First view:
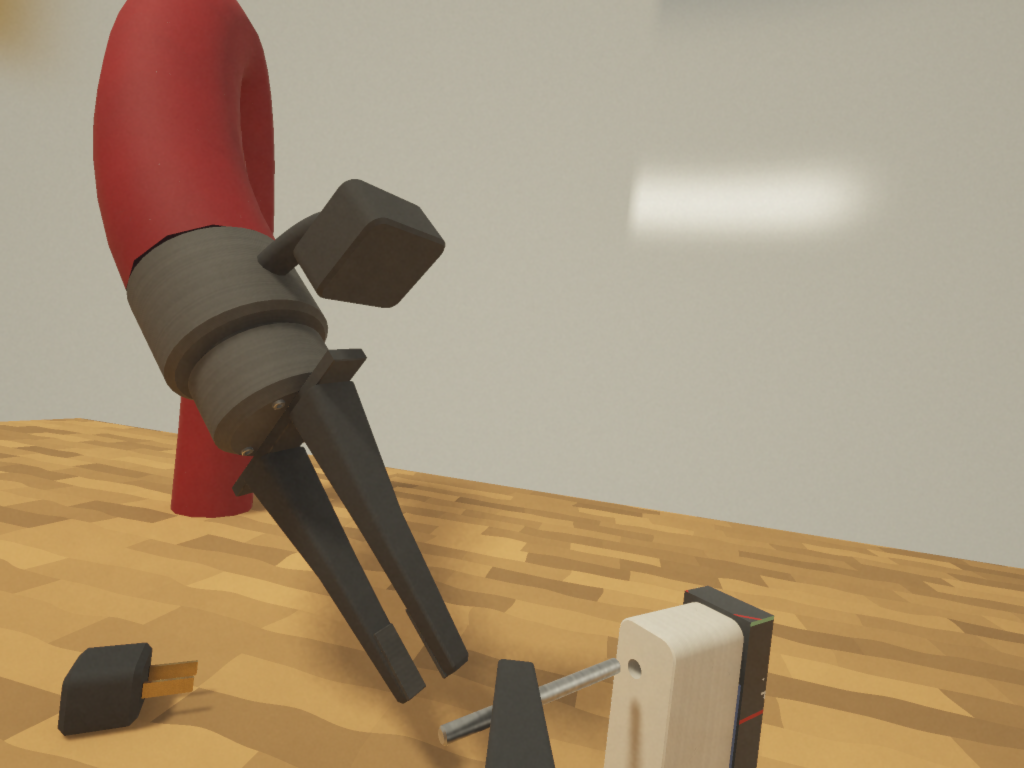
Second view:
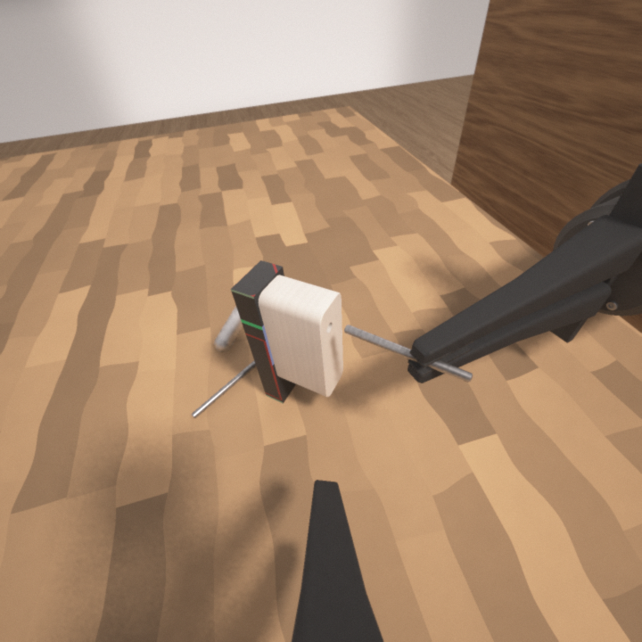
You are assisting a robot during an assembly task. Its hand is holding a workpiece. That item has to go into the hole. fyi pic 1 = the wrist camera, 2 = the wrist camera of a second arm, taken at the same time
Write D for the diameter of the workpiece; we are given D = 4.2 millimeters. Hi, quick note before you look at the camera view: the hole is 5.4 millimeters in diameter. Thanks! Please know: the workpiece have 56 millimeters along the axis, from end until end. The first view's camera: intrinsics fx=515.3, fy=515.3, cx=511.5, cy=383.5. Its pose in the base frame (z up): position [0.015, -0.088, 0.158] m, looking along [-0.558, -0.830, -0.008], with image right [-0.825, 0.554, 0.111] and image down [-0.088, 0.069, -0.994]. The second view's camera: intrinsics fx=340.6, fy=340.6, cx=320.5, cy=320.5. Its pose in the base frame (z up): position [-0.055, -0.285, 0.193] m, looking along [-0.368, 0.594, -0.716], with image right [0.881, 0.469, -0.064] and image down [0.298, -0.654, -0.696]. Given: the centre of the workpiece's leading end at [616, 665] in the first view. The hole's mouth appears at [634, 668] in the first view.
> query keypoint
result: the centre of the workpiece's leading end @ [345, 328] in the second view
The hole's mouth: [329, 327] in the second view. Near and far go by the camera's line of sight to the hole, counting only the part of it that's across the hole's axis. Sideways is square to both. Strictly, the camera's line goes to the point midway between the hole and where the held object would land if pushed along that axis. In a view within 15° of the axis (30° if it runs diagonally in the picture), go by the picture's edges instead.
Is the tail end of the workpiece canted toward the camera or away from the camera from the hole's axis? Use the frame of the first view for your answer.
away
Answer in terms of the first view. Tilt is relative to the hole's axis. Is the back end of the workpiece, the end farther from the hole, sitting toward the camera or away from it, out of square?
Away from it
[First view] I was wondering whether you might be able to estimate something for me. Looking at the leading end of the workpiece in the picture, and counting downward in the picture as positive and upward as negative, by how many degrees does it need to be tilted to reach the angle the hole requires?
+3°
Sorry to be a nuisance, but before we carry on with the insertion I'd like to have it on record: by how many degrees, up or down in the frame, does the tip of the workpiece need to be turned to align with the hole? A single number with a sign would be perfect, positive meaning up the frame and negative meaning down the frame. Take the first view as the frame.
-3°
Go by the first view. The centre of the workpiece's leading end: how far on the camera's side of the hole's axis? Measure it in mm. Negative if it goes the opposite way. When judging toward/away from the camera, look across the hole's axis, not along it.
2.1
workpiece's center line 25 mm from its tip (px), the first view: [548, 692]
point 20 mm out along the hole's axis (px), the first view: [584, 684]
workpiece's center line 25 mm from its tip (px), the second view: [398, 349]
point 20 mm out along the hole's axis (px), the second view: [369, 341]
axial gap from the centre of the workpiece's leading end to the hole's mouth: 8.2 mm
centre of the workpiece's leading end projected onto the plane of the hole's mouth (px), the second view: [329, 322]
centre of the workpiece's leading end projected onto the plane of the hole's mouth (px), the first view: [636, 659]
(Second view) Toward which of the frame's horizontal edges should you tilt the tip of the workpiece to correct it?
Toward the bottom edge
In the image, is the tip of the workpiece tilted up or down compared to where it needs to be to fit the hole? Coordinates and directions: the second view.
up
